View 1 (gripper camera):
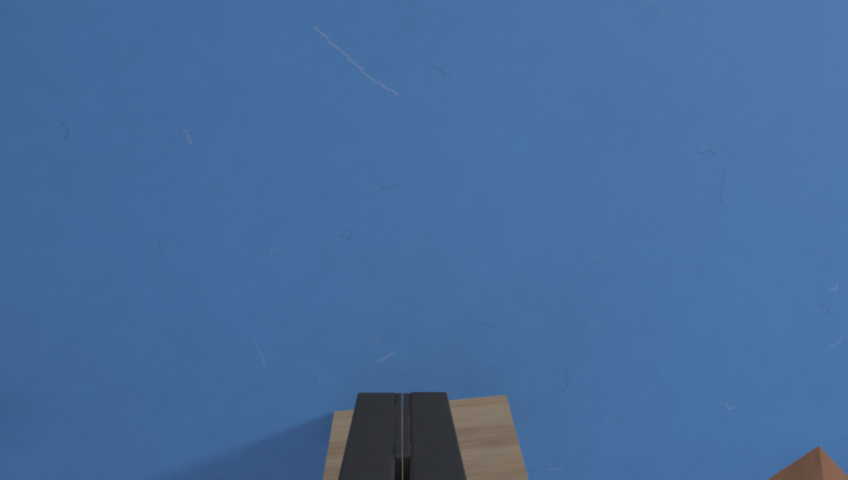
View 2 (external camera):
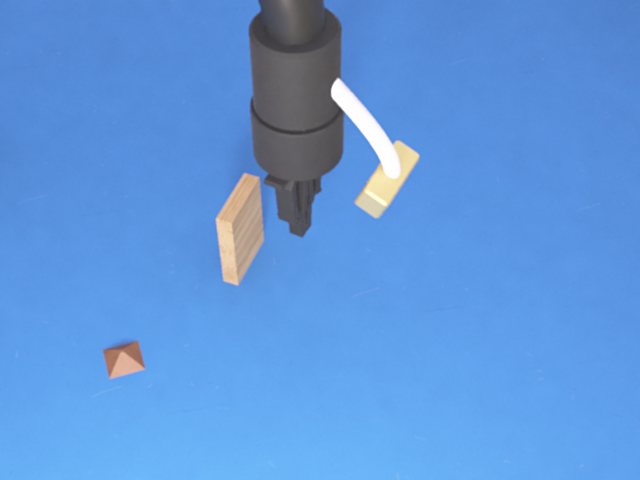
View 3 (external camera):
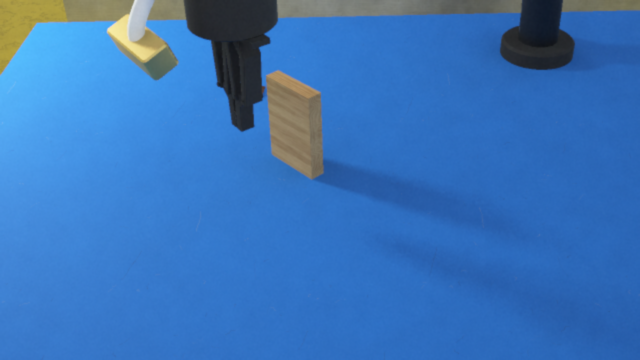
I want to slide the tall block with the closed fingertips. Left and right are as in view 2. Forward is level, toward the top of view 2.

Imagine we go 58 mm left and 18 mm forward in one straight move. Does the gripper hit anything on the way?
Yes.
